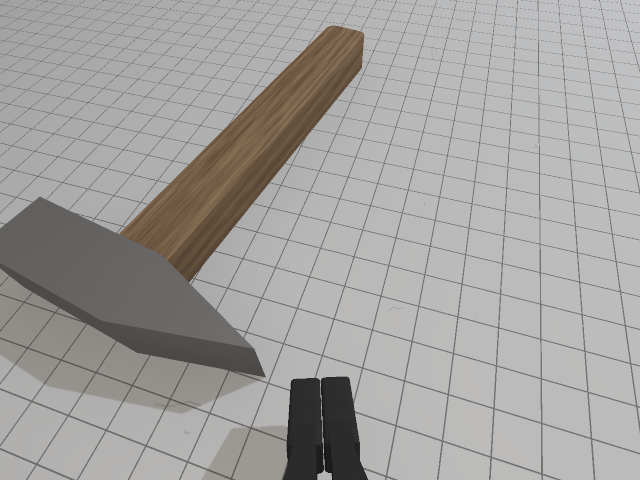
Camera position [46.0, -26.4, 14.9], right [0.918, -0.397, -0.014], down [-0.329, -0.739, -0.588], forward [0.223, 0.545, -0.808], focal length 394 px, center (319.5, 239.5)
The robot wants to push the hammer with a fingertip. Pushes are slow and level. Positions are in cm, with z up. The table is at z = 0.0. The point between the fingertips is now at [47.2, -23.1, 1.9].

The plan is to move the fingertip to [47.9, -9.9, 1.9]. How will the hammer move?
It slides, and turns counterclockwise by about 20° (seen from above).

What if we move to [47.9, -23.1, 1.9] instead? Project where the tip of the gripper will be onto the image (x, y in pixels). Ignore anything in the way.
[338, 382]

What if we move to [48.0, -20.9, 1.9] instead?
[315, 321]

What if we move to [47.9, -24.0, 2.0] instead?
[353, 407]

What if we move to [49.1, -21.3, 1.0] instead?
[347, 331]

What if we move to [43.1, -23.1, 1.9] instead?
[194, 447]
